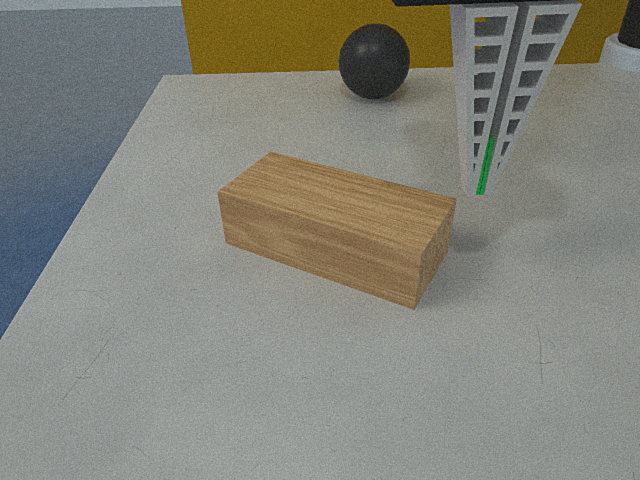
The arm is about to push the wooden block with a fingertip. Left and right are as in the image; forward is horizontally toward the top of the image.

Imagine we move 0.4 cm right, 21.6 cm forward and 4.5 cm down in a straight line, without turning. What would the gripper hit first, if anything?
Nothing
